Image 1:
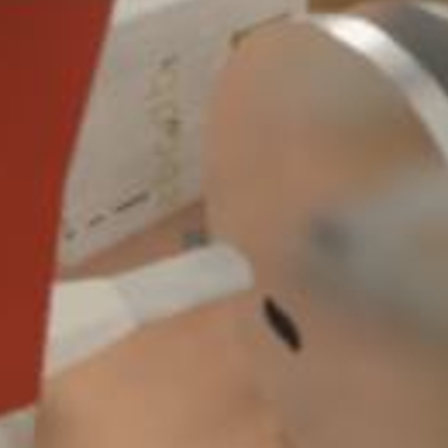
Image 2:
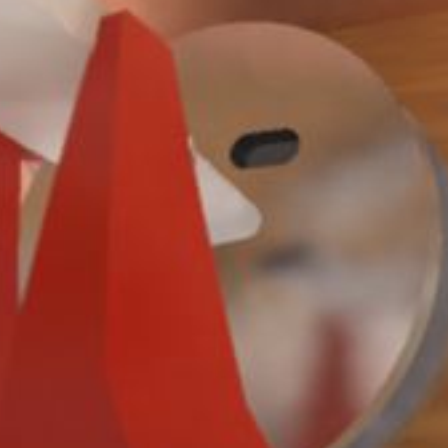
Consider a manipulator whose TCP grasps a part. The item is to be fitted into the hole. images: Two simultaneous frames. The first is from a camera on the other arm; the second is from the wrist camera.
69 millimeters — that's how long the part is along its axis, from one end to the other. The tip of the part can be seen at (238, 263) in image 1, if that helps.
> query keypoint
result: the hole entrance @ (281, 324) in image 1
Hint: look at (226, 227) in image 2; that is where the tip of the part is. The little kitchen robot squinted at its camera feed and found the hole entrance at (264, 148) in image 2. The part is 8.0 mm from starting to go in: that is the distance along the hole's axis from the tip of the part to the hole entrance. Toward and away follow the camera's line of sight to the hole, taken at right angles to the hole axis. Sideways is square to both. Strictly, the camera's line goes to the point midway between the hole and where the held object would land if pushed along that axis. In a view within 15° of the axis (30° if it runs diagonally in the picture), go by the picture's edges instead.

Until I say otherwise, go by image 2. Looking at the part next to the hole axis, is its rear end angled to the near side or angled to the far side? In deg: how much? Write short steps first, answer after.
Tip at (226, 227)
30 mm back along its center line: (102, 120)
If it were straight, that would be at (82, 140)
The difference has a component of 3.9 px to the near side
At about 6.21 px/mm, that's 3.9 / 6.21 = 0.6 mm
Its rear end leans asin(0.6 / 30) = 1° that way, so its tip points to the far side
Final answer: near side, 1 deg
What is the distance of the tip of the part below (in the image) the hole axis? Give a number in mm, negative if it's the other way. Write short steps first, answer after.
Tip at (226, 227), hole at (264, 148)
Gap along the axis ≈ 8.0 mm
Pushed straight in, it lands at (256, 244)
Its miss has a component of 83.3 px toward the bottom of the picture
Scale that way ≈ 6.85 px/mm
Offset = 83.3 / 6.85 = 12.2 mm
Final answer: 12.2
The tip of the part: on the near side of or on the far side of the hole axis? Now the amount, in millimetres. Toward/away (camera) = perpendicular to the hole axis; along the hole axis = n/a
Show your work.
Image 2: tip at (226, 227), hole at (264, 148)
Image 1: tip at (238, 263), hole at (281, 324)
Let g be the gap along the axis, d the offset away from image 2's camera, and s the offset downward in image 2
s ≈ 12.1 mm
In image 2 it looks -2.5 mm out along the axis: 0.61 g + 0.79 d - 0.06 s = -2.5
In image 1 it looks 2.9 mm out along the axis: 0.91 g - 0.08 d - 0.41 s = 2.9
Solving: g = 7.9 mm, d = -8.3 mm
Final answer: near side, 8.3 mm
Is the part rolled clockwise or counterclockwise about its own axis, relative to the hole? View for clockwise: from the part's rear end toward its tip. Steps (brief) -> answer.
Across its tip, its midline runs from (194, 234) to (260, 219)
Matched to the hole, that would run from (195, 228) to (260, 226)
So it's rolled about 11° counterclockwise
Final answer: counterclockwise
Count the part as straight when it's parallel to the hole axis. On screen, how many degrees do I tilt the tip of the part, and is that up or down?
6°, up
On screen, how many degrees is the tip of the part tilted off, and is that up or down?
6°, down
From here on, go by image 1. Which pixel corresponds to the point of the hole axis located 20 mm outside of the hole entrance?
(169, 365)
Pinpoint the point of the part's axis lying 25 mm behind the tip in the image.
(75, 317)
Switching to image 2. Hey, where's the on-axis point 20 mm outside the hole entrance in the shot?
(189, 90)
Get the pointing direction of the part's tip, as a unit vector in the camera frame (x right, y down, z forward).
[0.37, 0.54, 0.76]
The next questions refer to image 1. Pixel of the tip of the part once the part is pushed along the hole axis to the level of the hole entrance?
(284, 249)
